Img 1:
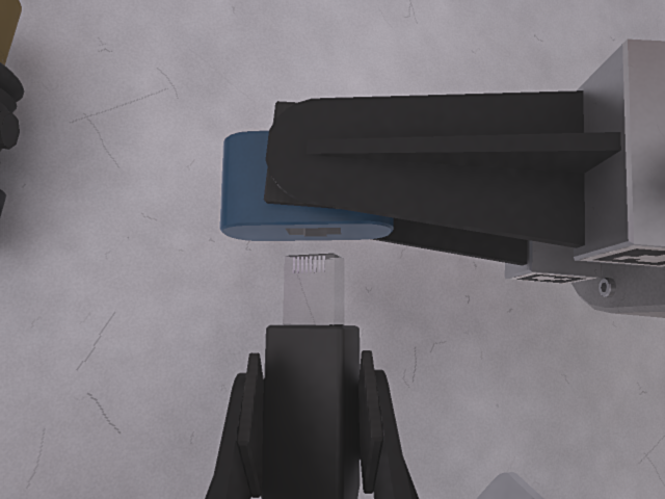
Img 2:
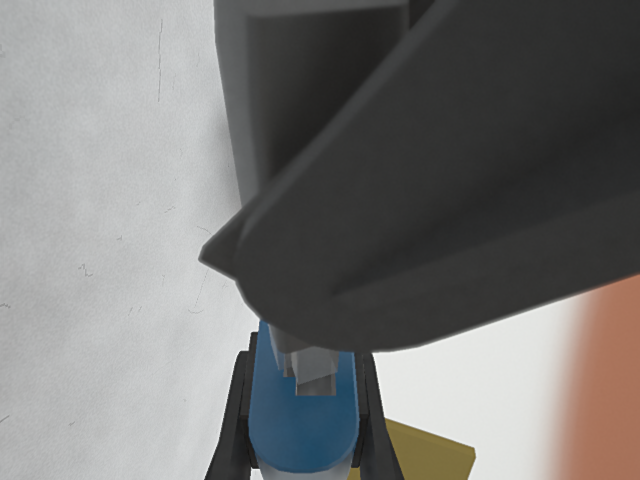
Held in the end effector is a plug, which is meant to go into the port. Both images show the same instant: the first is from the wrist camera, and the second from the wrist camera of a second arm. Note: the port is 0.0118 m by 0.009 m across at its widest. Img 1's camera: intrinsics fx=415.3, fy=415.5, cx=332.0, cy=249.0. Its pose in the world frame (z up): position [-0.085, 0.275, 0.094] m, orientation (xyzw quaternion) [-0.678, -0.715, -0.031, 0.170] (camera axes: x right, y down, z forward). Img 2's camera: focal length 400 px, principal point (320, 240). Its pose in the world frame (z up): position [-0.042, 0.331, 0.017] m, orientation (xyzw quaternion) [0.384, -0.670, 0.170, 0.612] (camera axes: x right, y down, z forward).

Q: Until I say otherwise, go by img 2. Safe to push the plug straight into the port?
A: Not yet. Roll the plug 19° clockwise, as seen from its tail end. Shift the plug 2 mm right. Then guide it straight in.
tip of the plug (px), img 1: (315, 256)
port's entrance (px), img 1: (314, 231)
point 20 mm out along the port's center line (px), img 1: (313, 323)
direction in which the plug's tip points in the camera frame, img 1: [0.01, -0.99, 0.17]
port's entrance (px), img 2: (315, 362)
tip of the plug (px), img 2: (306, 348)
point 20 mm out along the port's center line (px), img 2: (316, 295)
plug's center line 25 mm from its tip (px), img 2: (304, 243)
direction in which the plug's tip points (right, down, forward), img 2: [-0.01, 0.71, 0.70]
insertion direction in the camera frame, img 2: [-0.02, 0.70, 0.71]
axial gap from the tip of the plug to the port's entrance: 5 mm
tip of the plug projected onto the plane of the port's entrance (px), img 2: (306, 363)
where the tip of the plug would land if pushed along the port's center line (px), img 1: (315, 232)
